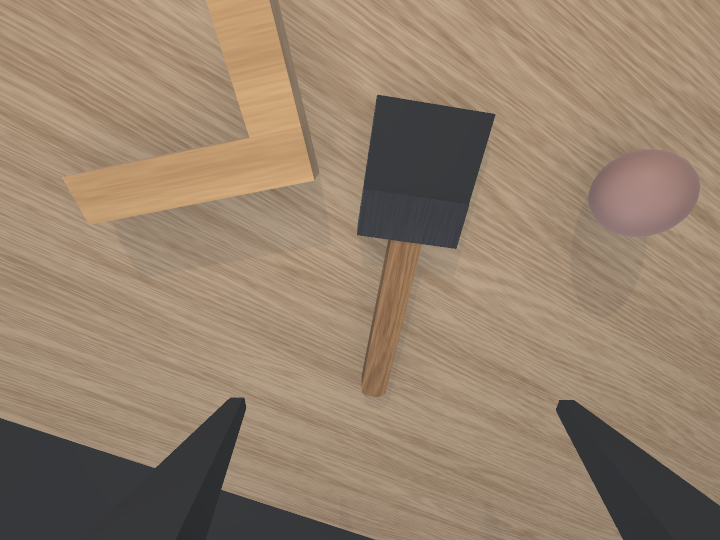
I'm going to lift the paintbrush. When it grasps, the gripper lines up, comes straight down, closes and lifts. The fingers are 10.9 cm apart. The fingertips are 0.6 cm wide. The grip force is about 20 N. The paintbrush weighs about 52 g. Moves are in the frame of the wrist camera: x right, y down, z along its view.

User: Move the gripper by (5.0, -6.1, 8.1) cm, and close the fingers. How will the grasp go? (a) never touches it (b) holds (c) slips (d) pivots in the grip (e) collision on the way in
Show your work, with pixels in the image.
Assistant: Open fingertips: (376, 243) and (561, 245)
Their height above the table: 0.7 cm
Way in: clear.
The fingers overlap it by 0.6 cm from their tips.
Width at the pads: 1.7 cm
Once gripped, the pads press on it head-on.
Weight: about 52 g
Center of mass: (405, 239), 1.0 cm horizontally from the middle of where it's gripped
The pads can hold that.
Answer: b

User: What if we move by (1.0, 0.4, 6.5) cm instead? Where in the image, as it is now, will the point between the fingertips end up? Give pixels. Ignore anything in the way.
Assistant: (405, 363)

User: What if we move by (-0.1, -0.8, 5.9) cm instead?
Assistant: (385, 343)
